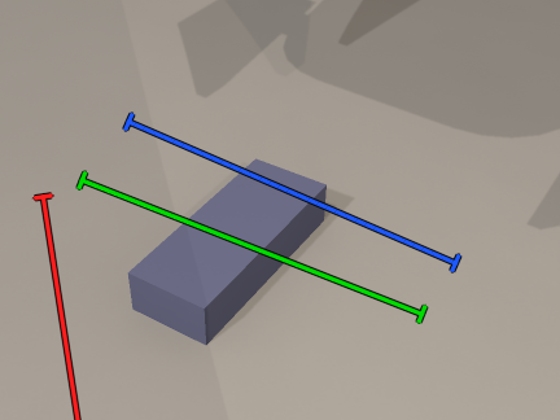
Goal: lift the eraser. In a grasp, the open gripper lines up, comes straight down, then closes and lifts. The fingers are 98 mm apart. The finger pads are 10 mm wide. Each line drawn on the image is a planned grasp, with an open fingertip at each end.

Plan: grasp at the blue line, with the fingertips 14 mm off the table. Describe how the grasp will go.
The fingers miss it, and close on air.
